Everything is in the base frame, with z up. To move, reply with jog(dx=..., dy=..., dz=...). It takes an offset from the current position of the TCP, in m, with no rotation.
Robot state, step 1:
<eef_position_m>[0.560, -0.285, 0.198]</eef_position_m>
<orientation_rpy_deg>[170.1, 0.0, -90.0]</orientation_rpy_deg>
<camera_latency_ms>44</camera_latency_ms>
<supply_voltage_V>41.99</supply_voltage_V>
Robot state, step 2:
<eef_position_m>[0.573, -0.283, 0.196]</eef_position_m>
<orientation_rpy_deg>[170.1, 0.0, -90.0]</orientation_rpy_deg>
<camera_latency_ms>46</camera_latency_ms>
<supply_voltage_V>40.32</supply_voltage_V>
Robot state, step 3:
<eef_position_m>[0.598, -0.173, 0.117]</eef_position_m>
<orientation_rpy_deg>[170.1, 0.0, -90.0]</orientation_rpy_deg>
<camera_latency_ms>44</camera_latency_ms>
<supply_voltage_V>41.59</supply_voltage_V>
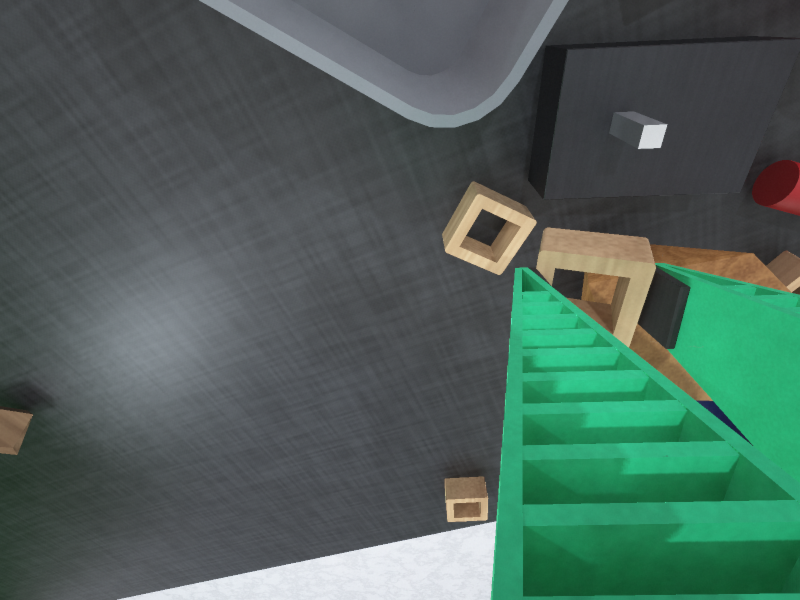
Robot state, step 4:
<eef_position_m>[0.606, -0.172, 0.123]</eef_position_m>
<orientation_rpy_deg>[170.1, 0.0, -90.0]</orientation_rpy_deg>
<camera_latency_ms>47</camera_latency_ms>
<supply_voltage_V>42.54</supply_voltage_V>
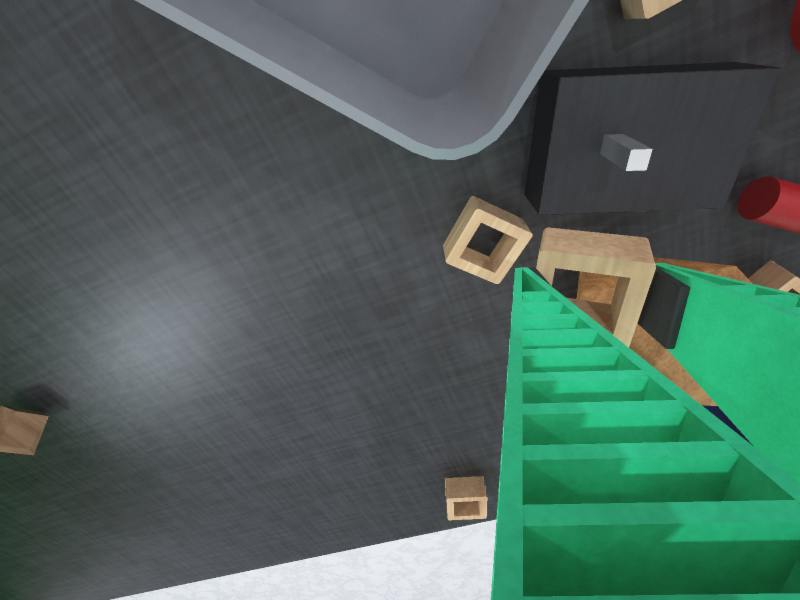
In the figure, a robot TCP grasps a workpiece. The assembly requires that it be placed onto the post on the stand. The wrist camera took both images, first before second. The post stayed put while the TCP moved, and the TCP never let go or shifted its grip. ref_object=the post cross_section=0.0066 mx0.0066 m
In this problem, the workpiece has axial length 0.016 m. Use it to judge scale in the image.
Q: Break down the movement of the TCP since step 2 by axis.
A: [0.033, 0.111, -0.073]
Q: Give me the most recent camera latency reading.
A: 47 ms
